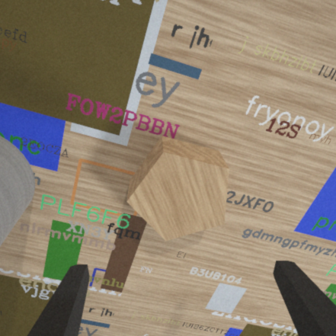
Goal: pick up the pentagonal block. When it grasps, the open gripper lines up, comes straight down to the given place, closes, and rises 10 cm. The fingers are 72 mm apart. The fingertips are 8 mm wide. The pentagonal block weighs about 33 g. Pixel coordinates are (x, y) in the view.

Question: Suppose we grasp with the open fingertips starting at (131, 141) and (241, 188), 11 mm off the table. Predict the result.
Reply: It's held firmly, and lifts cleanly.
